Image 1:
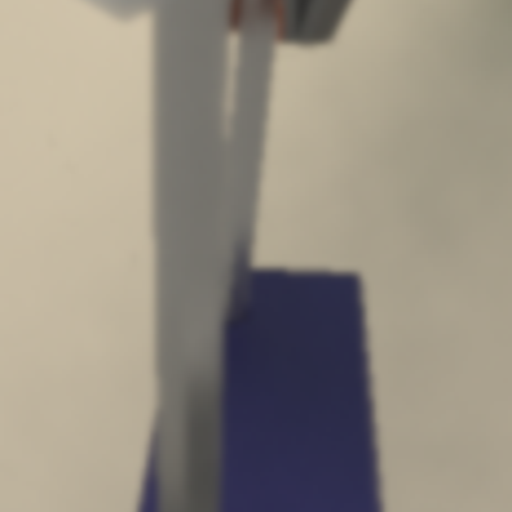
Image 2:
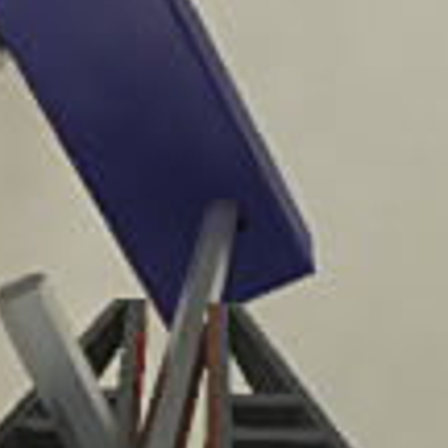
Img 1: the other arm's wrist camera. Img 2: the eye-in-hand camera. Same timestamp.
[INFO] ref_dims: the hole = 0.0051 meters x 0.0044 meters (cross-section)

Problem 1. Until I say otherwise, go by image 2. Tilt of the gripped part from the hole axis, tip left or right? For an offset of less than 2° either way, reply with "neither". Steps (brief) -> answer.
Tip at [223, 210]
50 mm back along its center line: [173, 400]
If it were straight, that would be at [204, 395]
The difference has a component of 30.6 px left
At about 9.81 px/mm, that's 30.6 / 9.81 = 3.1 mm
Its back end leans asin(3.1 / 50) = 4° that way, so its tip points right
Answer: right

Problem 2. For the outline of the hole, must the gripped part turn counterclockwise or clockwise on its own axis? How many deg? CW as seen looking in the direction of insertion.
Unclear from this view: probably between 21° clockwise and 12° counterclockwise. A closer look or another angle would help.

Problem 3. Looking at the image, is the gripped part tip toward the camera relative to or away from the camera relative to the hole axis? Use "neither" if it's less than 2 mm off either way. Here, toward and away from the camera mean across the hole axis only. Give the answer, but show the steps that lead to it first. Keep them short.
Image 2: tip at [223, 210], hole at [231, 221]
Image 1: tip at [229, 312], hole at [231, 313]
Let g be the gap along the axis, d the offset away from image 2's camera, and s the offset to the right in image 2
s ≈ -1.4 mm
In image 2 it looks -1.6 mm out along the axis: 0.39 g + 0.92 d + 0.01 s = -1.6
In image 1 it looks 0.1 mm out along the axis: 0.86 g + 0.43 d + 0.28 s = 0.1
Solving: g = 1.8 mm, d = -2.5 mm
Answer: toward

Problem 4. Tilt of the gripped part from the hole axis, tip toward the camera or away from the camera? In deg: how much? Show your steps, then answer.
Tip at [223, 210]
50 mm back along its center line: [173, 400]
If it were straight, that would be at [204, 395]
The difference has a component of 8.4 px away from the camera
At about 8.13 px/mm, that's 8.4 / 8.13 = 1.0 mm
Its back end leans asin(1.0 / 50) = 1° that way, so its tip points toward the camera
Answer: 1° toward

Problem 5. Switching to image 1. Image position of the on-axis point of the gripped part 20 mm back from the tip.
[244, 165]

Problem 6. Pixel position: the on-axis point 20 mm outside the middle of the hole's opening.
[235, 167]

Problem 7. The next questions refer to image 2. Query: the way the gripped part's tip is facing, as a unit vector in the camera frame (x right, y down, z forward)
[0.15, -0.29, 0.94]

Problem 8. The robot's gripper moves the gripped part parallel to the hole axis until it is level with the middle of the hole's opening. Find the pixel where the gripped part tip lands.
[223, 205]

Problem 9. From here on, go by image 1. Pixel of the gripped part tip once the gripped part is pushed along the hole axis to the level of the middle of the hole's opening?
[229, 324]

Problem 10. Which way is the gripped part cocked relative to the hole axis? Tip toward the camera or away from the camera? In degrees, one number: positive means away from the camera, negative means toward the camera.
+1
